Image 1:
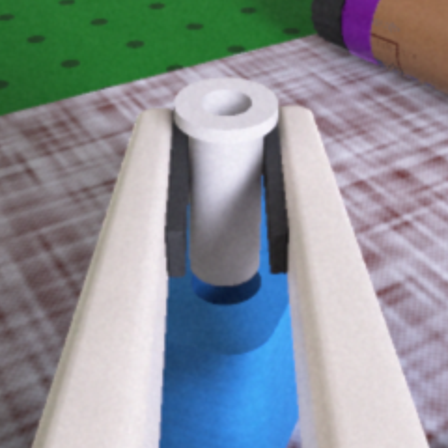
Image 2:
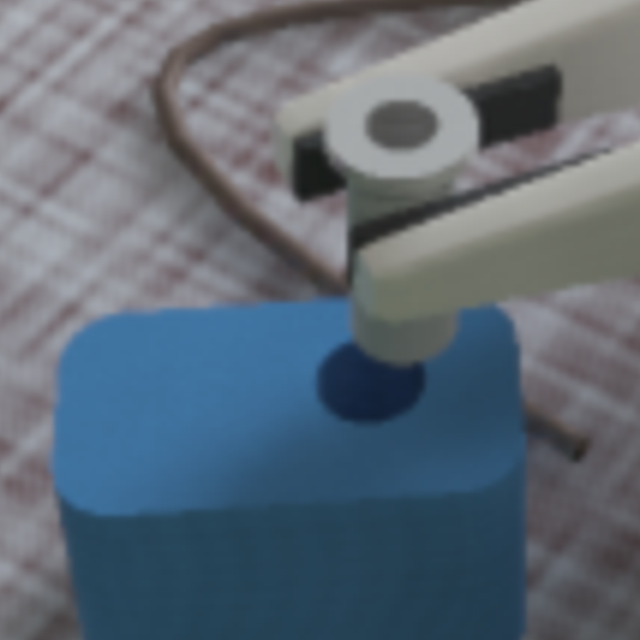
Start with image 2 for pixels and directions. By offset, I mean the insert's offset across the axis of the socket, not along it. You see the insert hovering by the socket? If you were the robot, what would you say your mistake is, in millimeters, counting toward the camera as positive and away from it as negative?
-1 mm

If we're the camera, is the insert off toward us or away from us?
away from us

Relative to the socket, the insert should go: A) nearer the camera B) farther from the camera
A

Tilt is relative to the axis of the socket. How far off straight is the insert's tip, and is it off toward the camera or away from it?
1.9°, toward the camera

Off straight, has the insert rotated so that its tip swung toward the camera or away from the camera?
Toward the camera

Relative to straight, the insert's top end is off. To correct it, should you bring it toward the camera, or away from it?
toward

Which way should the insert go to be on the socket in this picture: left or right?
left

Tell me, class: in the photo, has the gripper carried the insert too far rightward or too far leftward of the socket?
It has carried it too far rightward.

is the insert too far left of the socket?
no
